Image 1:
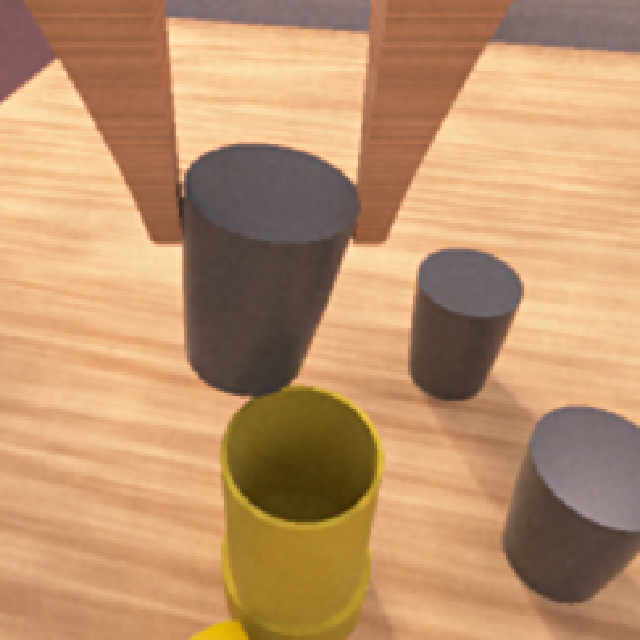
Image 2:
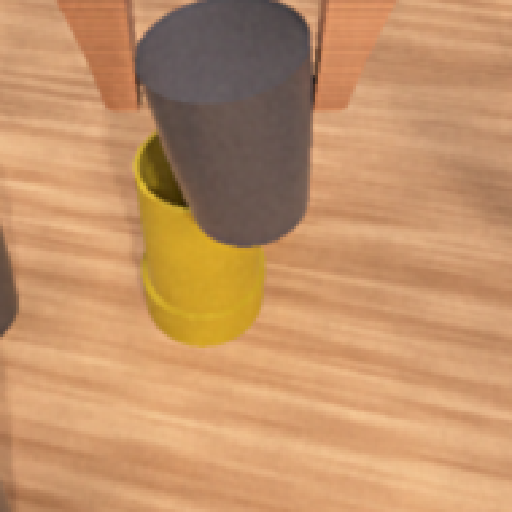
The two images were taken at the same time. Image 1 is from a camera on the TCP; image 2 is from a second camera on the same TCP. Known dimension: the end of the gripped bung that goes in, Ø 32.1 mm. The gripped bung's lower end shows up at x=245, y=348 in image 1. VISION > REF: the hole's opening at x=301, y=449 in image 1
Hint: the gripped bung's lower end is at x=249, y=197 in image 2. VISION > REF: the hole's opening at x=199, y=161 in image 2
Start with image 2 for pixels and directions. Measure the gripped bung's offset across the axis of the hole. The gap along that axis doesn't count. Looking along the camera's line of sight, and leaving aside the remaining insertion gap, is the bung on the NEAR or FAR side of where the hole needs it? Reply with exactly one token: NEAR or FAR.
NEAR
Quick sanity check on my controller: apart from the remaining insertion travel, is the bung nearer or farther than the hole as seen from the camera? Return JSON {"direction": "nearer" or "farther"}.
{"direction": "nearer"}
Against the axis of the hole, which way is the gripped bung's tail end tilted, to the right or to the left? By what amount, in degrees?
8° left
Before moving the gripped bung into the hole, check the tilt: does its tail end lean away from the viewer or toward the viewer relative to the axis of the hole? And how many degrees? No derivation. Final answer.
0°
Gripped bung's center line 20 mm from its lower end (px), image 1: x=256, y=285
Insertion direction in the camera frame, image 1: [0.00, 0.79, 0.61]
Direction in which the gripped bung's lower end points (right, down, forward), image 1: [-0.14, 0.79, 0.60]
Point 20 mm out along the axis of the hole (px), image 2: x=197, y=106
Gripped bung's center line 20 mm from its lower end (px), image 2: x=238, y=138
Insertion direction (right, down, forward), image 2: [0.00, 0.75, 0.66]
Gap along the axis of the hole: 9.5 mm
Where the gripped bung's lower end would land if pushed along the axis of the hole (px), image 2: x=248, y=223
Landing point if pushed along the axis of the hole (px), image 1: x=245, y=374
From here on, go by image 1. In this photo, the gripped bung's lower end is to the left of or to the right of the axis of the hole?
Left
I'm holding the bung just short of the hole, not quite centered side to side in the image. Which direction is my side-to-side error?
Leftward.
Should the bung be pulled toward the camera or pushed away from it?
pulled
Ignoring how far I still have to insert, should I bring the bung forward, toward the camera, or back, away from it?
I should bring it forward.
